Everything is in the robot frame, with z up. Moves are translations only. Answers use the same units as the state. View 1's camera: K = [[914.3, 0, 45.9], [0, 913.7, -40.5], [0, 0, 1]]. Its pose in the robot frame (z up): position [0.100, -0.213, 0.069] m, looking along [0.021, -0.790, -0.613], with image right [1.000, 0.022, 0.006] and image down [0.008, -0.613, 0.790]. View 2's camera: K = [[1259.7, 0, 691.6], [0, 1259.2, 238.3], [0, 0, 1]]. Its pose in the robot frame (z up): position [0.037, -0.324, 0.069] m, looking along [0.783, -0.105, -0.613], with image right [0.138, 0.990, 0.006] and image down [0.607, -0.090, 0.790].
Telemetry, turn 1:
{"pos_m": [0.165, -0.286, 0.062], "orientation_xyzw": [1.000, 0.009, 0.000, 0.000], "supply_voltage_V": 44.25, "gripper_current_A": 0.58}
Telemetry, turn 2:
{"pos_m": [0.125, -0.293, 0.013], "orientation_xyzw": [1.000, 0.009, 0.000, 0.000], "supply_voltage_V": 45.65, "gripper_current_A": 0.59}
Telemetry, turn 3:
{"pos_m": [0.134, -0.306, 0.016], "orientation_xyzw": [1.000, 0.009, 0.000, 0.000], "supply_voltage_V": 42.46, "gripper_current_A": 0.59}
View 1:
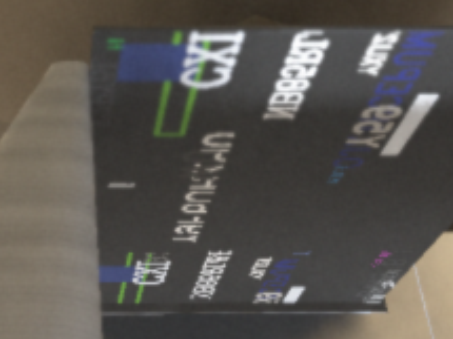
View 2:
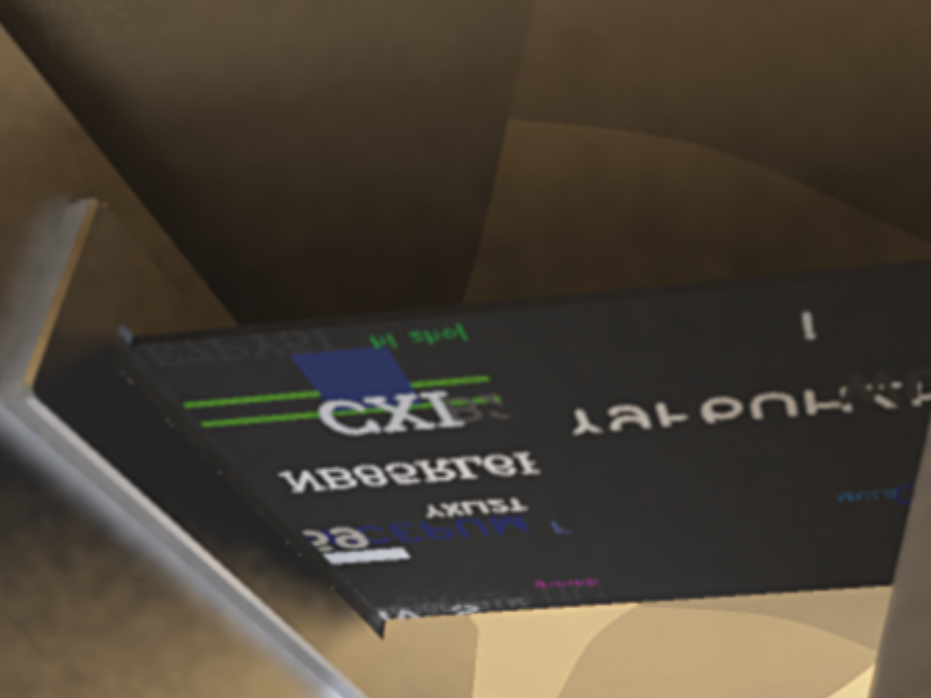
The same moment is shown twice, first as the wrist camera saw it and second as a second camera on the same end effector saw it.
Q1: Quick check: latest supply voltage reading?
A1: 42.46 V
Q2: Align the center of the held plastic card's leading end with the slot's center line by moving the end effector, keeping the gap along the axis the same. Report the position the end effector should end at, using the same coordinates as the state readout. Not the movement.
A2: [0.134, -0.306, 0.017]
